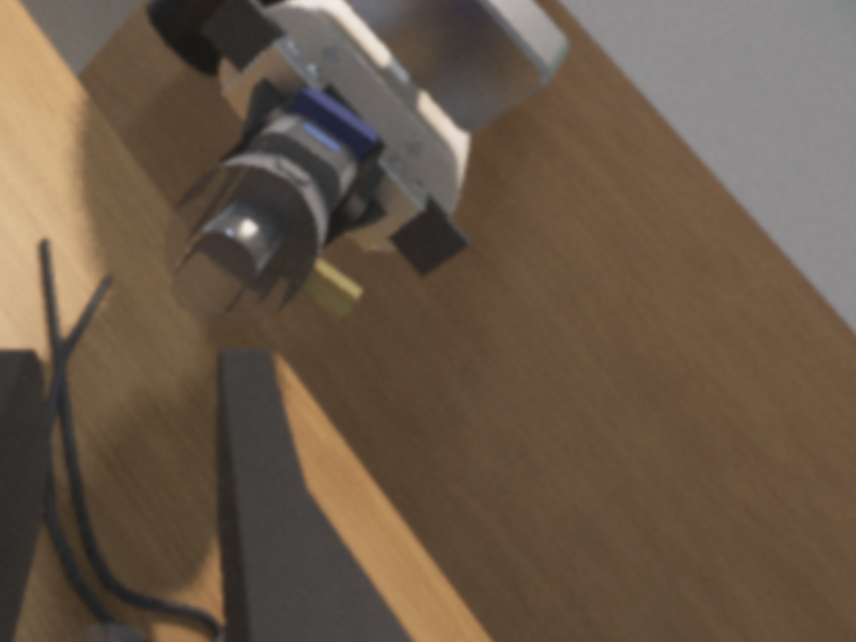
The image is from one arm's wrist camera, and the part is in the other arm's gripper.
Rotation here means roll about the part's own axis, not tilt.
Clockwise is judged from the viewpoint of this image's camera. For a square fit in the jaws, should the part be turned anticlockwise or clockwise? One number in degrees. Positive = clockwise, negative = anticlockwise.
13
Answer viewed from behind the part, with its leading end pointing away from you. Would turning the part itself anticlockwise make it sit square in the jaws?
yes
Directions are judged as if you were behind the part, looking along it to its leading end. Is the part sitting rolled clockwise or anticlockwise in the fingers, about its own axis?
clockwise
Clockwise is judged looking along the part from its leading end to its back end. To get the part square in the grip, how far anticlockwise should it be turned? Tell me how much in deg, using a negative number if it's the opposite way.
-13
